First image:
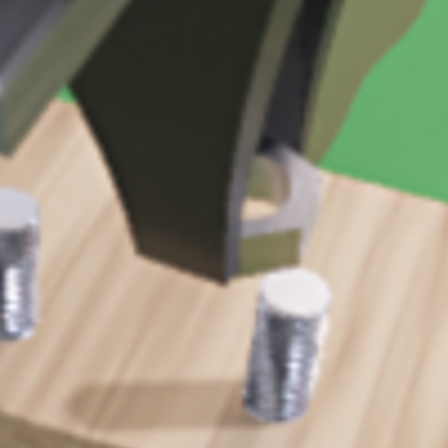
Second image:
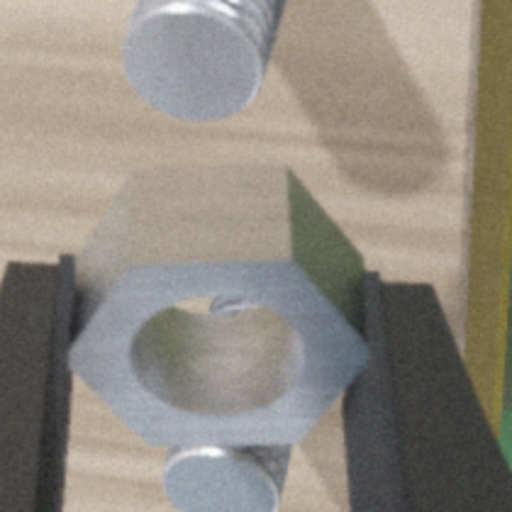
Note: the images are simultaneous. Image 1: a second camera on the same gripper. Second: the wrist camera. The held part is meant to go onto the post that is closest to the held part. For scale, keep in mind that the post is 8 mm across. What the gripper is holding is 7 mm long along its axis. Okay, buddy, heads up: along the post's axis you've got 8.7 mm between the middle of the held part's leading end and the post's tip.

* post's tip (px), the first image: (295, 290)
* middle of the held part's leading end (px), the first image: (249, 230)
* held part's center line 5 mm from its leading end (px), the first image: (250, 197)
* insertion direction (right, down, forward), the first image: [-0.11, 0.74, 0.67]
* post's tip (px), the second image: (189, 66)
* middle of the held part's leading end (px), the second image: (215, 257)
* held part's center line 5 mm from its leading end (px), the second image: (216, 330)
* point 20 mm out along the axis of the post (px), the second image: (97, 326)
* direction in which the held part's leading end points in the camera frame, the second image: [0.07, -0.62, 0.78]
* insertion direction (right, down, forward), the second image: [0.27, -0.57, 0.77]
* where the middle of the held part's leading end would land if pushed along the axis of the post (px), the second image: (246, 151)
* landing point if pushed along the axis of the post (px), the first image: (240, 292)
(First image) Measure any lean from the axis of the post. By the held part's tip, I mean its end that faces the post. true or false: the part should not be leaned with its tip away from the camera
true
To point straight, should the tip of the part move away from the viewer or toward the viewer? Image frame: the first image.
toward
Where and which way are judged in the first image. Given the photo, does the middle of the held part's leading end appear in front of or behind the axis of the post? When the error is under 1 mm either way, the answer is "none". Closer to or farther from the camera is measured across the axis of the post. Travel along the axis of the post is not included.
in front
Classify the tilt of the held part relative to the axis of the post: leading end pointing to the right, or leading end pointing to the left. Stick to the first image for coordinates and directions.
right
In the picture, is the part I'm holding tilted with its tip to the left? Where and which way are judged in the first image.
No
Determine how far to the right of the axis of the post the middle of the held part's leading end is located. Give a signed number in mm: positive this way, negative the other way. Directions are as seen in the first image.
-5.8
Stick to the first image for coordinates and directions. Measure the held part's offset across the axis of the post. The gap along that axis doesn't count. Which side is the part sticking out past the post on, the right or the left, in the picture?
left
